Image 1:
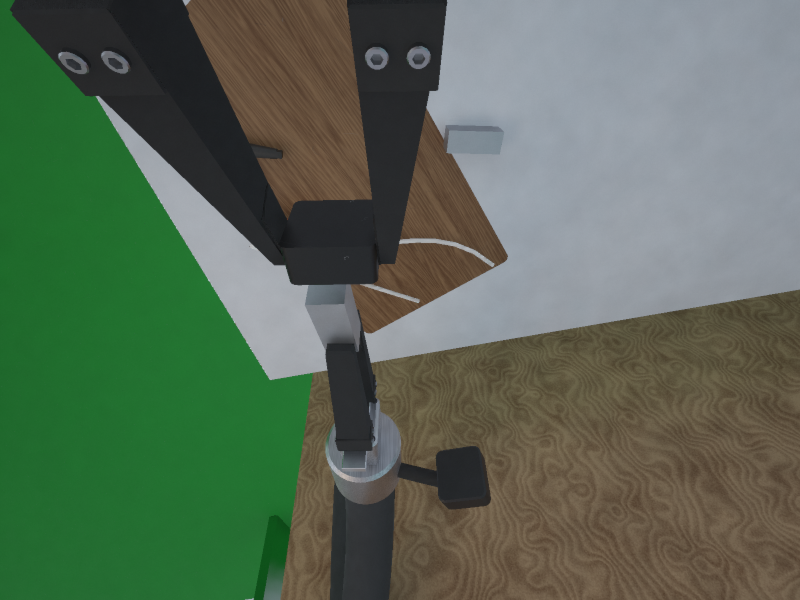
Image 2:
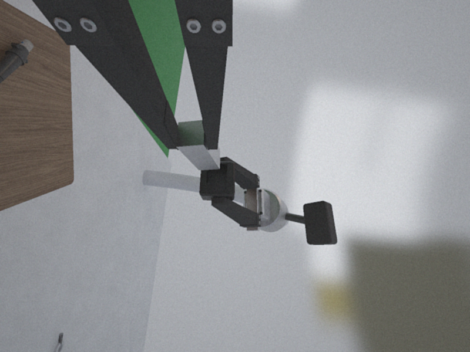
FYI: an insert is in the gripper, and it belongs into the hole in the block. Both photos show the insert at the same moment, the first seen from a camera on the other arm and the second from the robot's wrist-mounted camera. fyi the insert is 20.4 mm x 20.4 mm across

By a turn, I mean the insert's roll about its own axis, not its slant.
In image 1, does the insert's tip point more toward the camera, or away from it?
toward
